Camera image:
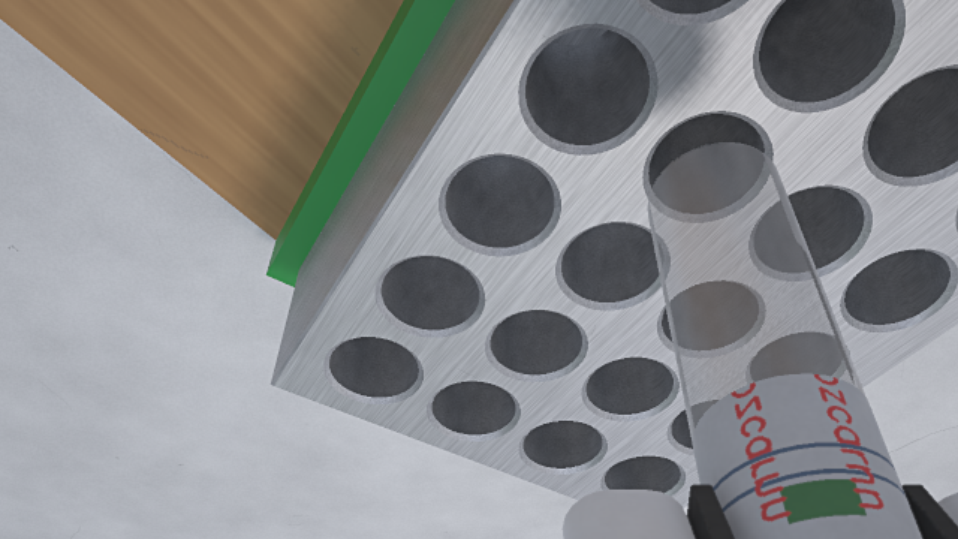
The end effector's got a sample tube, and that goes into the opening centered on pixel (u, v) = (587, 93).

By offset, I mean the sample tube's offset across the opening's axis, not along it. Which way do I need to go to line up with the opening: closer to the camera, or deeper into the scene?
Closer to the camera.
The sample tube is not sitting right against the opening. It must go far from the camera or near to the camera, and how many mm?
Near to the camera, by 6.2 mm.
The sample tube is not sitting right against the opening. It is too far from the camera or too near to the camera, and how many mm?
Too far from the camera, by 6.2 mm.
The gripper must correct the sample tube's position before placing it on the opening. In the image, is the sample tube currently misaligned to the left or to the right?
To the right
